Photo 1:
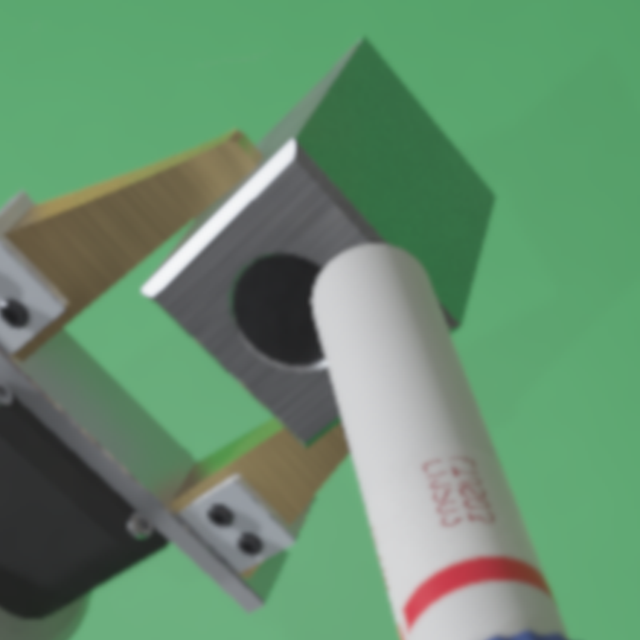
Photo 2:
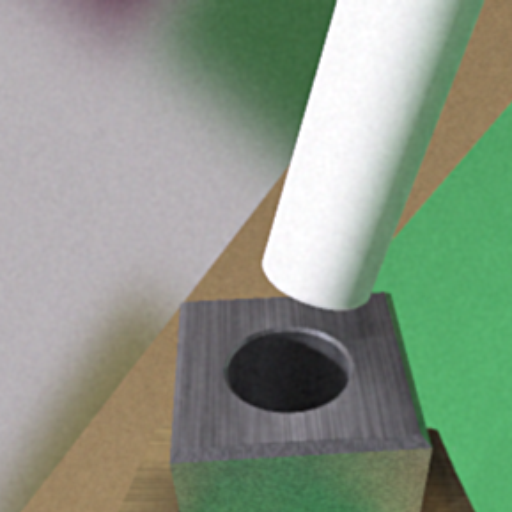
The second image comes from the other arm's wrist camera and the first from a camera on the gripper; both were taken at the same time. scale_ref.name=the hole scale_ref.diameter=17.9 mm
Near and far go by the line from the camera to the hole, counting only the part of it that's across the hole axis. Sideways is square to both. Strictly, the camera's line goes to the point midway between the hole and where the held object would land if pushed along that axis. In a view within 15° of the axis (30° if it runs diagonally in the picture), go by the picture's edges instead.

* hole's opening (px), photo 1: [290, 314]
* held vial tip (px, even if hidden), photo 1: [371, 296]
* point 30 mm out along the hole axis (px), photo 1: [239, 413]
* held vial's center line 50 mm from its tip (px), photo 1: [446, 522]
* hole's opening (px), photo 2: [288, 367]
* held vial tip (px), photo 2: [314, 284]
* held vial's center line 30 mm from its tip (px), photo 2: [384, 77]
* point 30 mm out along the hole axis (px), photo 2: [284, 168]
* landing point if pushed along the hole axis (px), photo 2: [314, 308]
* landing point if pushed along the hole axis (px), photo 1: [376, 283]

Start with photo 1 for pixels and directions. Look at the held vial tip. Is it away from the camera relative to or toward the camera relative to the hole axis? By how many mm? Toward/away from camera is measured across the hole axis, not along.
toward, 11.1 mm

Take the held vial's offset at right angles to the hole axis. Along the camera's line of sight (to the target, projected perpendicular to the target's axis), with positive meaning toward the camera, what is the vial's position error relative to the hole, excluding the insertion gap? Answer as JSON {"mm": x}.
{"mm": 11.1}

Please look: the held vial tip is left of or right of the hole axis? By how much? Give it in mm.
right, 9.5 mm

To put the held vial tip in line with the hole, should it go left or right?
left

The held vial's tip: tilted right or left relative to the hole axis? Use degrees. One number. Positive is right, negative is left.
-21

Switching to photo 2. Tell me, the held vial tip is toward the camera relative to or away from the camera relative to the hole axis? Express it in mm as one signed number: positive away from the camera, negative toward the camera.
14.0

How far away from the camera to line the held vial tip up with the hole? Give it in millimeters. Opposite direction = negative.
-14.0

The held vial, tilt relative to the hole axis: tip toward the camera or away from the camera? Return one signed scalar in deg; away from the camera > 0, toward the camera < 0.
-12

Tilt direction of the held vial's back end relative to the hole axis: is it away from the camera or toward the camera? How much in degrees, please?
away, 12°
